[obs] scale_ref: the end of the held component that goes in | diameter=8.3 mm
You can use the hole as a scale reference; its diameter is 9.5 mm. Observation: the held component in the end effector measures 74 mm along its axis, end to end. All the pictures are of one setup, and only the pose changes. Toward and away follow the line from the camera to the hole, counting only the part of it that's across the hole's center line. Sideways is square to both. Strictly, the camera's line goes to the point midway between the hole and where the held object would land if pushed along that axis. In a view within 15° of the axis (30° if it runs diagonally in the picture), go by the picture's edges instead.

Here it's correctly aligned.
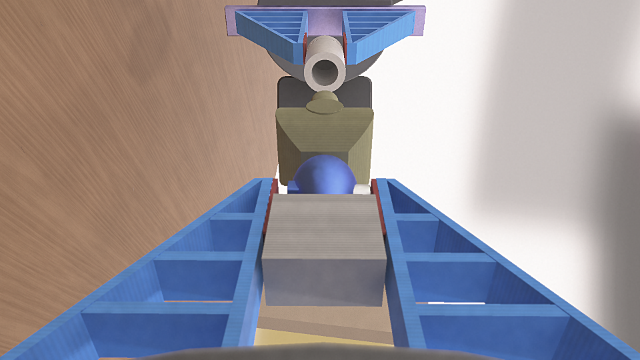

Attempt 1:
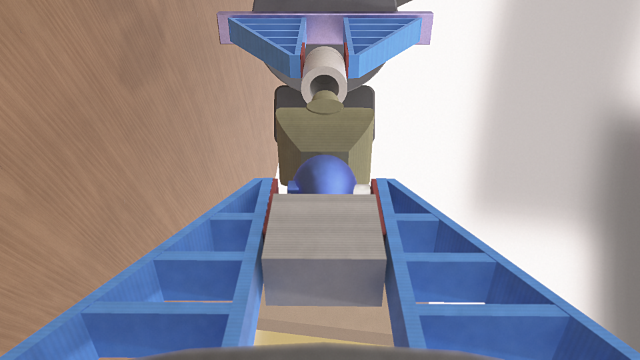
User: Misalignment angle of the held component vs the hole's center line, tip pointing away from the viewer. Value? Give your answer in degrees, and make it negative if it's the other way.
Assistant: 0
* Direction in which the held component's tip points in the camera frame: [0.01, -0.52, 0.85]

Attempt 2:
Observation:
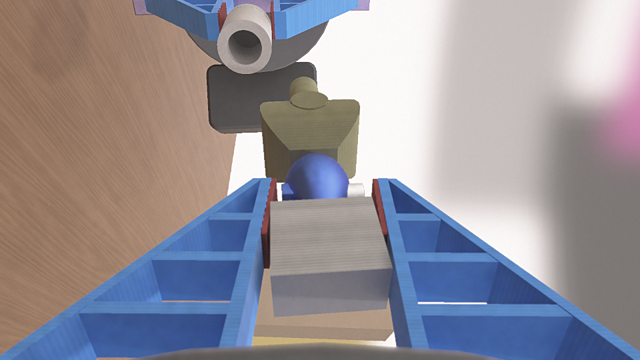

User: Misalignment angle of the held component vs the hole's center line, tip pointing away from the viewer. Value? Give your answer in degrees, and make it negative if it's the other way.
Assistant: -5
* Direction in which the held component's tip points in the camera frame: [-0.09, -0.60, 0.80]

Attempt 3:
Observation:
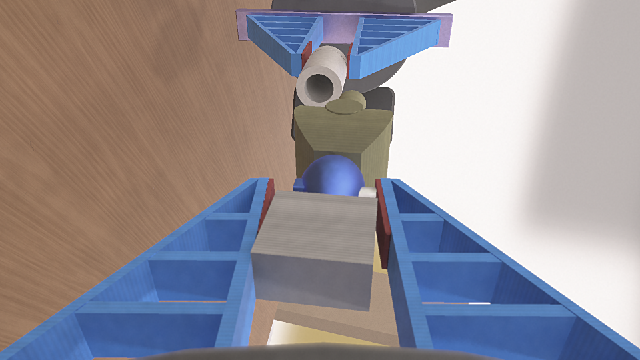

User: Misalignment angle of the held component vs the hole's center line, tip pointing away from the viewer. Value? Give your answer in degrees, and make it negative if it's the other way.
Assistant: 0
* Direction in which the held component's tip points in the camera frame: [0.15, -0.52, 0.84]

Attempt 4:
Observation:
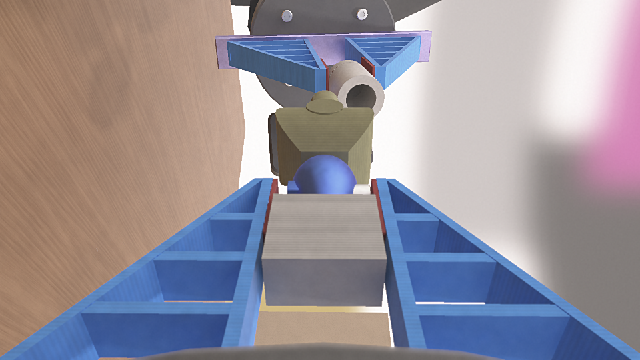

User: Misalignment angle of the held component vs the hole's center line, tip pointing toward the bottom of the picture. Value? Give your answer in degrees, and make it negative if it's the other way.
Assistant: -5
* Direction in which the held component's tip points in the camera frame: [0.01, -0.52, 0.85]

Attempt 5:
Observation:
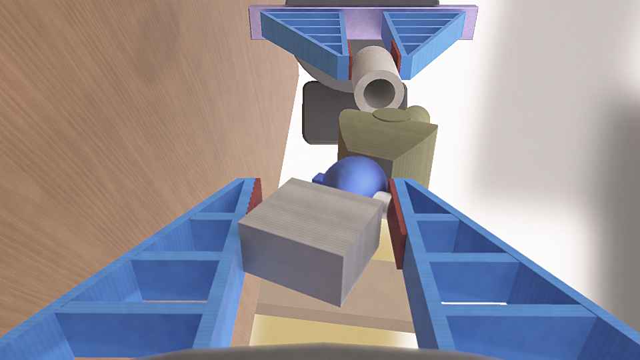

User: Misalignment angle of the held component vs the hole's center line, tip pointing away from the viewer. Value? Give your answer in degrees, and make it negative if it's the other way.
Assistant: 15
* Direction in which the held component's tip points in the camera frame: [0.45, -0.42, 0.79]

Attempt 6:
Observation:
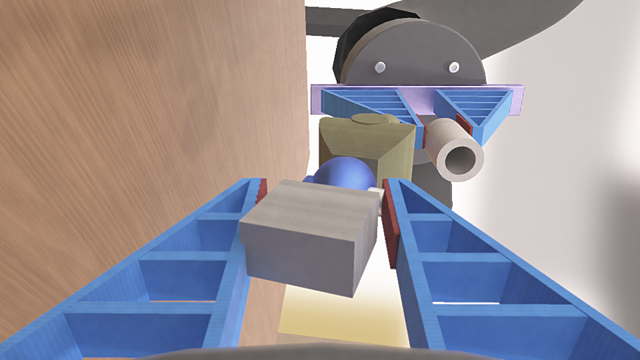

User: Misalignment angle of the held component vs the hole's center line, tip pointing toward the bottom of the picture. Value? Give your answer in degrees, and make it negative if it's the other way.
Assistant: 0
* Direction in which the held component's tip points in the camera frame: [0.32, -0.38, 0.87]

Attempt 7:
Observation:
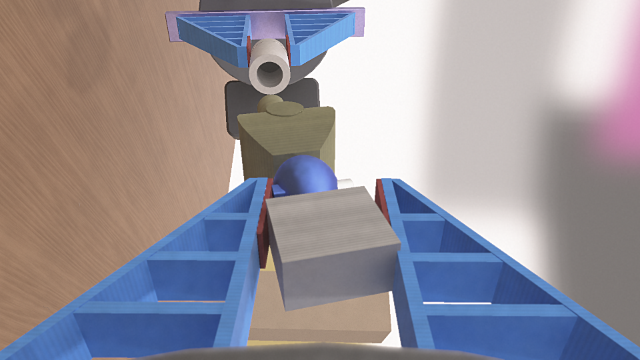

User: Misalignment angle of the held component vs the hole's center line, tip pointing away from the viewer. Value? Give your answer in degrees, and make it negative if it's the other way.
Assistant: 1
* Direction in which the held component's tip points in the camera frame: [-0.24, -0.49, 0.83]
